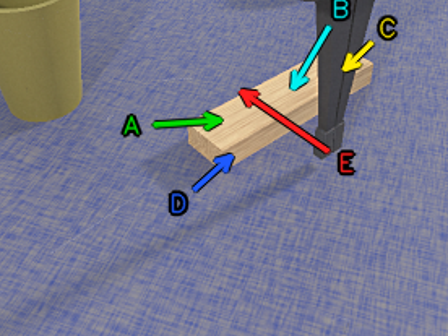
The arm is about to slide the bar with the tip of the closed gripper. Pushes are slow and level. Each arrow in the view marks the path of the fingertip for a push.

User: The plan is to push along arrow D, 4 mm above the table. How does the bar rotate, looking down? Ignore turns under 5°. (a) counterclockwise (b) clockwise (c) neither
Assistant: c
